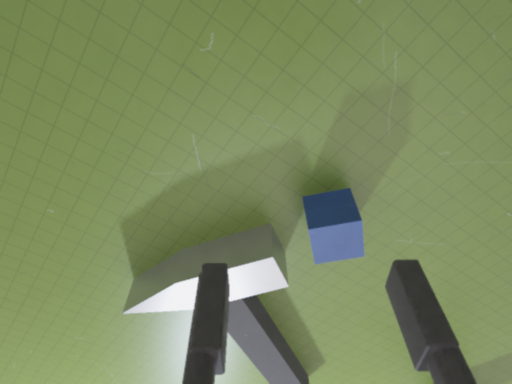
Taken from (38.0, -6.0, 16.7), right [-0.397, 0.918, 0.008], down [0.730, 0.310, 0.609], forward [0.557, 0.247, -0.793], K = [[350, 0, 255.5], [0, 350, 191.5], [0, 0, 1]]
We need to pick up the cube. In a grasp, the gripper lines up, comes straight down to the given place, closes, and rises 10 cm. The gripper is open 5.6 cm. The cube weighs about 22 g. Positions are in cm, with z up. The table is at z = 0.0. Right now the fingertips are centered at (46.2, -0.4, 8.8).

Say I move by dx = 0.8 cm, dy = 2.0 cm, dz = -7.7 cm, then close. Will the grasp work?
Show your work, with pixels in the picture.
Open fingertips: (265, 183) and (366, 181)
Their height above the table: 1.1 cm
Way in: clear.
Between the pads: nothing. They close 0.6 cm to the side of it.
Answer: No.
